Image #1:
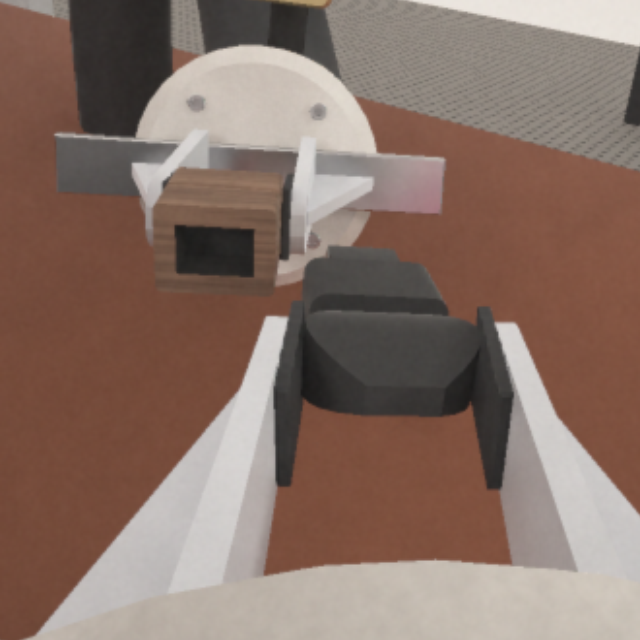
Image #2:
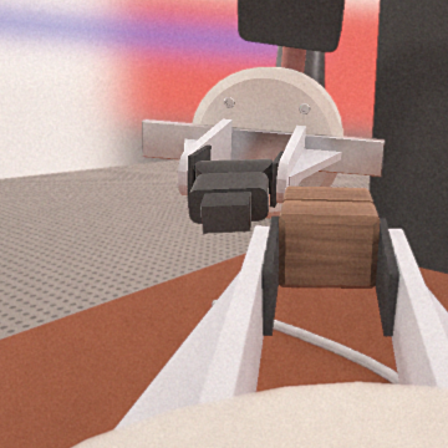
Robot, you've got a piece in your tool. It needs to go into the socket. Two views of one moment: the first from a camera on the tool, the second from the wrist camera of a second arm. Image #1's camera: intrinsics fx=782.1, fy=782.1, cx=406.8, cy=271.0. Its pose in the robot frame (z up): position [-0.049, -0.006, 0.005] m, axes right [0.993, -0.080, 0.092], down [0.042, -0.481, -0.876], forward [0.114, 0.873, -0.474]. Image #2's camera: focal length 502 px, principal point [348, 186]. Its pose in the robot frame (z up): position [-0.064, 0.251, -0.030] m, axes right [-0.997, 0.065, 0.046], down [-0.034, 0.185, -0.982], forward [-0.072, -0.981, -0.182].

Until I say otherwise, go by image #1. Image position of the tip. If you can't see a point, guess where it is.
[358, 266]

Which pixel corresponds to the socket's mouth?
[215, 251]

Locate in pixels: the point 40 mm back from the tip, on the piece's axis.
[393, 369]

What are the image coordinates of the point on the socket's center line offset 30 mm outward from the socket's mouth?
[187, 330]

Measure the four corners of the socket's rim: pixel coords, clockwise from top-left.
[174, 224], [254, 229], [253, 277], [176, 273]

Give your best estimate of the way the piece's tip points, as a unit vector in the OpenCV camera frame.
[-0.18, -0.37, 0.91]

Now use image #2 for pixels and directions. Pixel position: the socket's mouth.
[326, 218]

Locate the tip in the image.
[225, 219]

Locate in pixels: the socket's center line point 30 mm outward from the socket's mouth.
[324, 188]

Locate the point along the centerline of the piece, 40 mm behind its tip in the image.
[235, 174]

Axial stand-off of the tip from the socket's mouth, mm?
1 mm

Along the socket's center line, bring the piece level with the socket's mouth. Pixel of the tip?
[225, 220]

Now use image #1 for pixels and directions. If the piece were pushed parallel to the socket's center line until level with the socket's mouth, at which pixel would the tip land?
[358, 264]

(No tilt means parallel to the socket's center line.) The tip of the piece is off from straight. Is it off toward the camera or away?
away

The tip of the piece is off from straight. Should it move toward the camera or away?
toward

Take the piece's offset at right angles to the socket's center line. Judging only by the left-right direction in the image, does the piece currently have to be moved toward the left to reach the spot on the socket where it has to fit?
Yes

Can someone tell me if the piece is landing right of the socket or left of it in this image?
It's landing right of it.

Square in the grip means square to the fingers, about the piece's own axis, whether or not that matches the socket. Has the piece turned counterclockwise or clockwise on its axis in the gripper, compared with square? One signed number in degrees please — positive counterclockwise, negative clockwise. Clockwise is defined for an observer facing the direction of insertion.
-4.5

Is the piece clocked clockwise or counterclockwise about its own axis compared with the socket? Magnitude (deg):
clockwise, 2.3°

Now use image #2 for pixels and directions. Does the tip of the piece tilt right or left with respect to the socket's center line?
right
